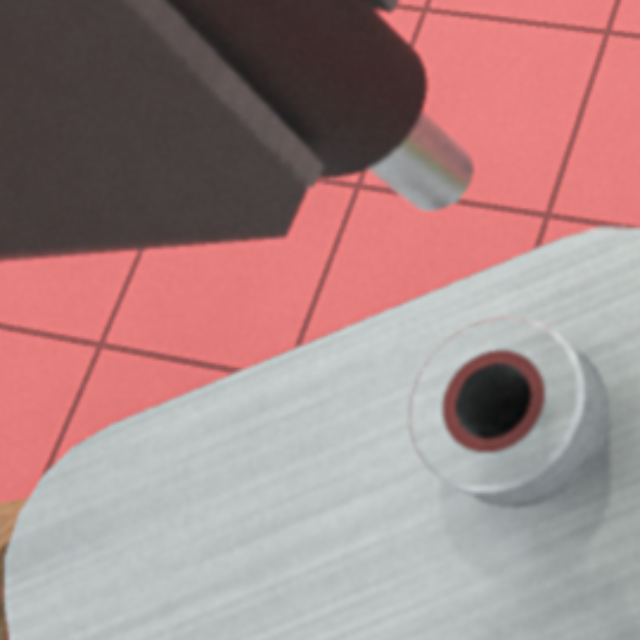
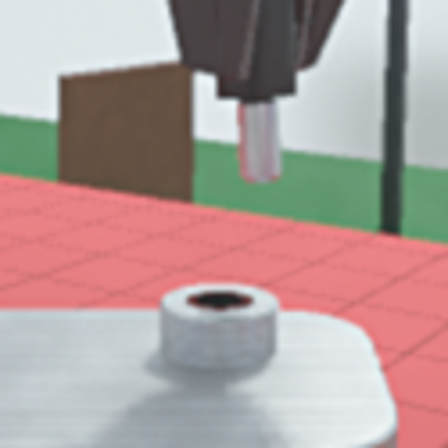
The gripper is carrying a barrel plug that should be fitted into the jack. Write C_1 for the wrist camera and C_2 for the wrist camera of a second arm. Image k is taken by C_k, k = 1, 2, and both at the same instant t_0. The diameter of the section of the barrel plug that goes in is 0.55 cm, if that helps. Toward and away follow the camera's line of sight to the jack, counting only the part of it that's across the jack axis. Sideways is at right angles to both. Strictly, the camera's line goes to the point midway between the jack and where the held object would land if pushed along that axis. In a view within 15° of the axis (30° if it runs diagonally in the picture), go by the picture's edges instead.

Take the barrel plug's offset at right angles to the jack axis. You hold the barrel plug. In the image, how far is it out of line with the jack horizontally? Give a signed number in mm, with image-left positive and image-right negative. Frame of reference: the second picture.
-5.0 mm
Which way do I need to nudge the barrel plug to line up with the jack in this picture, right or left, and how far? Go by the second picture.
Left, 5.0 mm
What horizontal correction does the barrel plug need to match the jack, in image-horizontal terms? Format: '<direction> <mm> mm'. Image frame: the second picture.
left 5.0 mm
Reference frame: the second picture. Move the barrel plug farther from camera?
No
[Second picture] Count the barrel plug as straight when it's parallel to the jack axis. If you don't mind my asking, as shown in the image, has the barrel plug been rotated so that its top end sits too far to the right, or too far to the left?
Its top end sits 4.1° too far to the left.
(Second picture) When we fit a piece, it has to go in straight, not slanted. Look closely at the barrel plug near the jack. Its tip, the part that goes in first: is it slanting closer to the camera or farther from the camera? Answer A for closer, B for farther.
A
